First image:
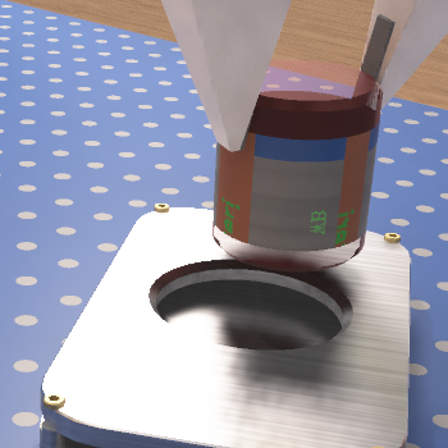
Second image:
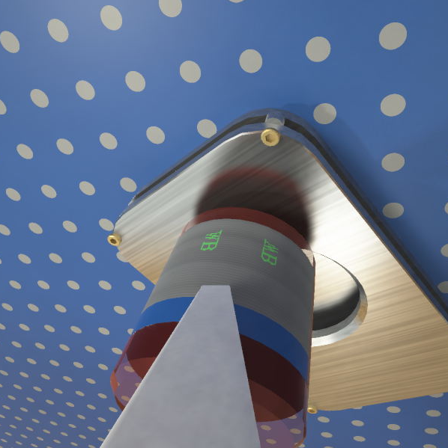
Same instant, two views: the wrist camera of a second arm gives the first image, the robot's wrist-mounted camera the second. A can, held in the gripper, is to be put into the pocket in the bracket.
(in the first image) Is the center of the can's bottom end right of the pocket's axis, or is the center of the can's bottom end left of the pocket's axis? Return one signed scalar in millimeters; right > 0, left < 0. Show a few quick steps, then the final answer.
Leading end at (287, 243), pocket at (250, 301)
Gap along the axis ≈ 5.3 mm
Pushed straight in, it lands at (284, 261)
Its miss has a component of 29.4 px right
Scale that way ≈ 3.9 px/mm
Offset = 29.4 / 3.9 = 7.5 mm
Final answer: 7.5

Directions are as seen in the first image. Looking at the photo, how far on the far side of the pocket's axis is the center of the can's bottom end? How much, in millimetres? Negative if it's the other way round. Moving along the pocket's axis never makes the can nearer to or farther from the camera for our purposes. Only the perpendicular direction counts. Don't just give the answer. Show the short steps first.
The first image: leading end at (287, 243), pocket at (250, 301)
The second image: leading end at (246, 255), pocket at (288, 301)
Let g be the gap along the axis, d the offset away from the first image's camera, and s the offset to the right in the first image
s ≈ 7.5 mm
In the first image it looks 16.5 mm out along the axis: 0.9 g + 0.43 d - 0.01 s = 16.5
In the second image it looks -11.0 mm out along the axis: 0.79 g - 0.44 d - 0.43 s = -11.0
Solving: g = 5.4 mm, d = 27.3 mm
Final answer: 27.3

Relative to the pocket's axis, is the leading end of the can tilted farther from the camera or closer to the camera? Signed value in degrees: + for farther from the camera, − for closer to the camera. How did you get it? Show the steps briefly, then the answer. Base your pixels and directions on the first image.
If it were straight, the can would be seen about 67° from end-on
It's seen about 66° from end-on
Its rear end leans 67 - 66 = 1° closer to the camera, so its leading end points farther from the camera
Final answer: 1

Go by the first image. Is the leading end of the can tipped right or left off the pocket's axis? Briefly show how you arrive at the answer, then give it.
Leading end at (287, 243)
30 mm back along its center line: (296, 134)
If it were straight, that would be at (301, 134)
The difference has a component of 4.4 px left
At about 3.98 px/mm, that's 4.4 / 3.98 = 1.1 mm
Its rear end leans asin(1.1 / 30) = 2° that way, so its leading end points right
Final answer: right
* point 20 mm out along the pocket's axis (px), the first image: (258, 226)
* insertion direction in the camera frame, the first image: [-0.04, 0.88, 0.48]
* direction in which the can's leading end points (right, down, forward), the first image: [0.00, 0.87, 0.49]
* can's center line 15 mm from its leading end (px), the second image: (235, 298)
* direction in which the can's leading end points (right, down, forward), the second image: [0.21, -0.57, 0.79]
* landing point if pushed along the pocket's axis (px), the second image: (249, 243)
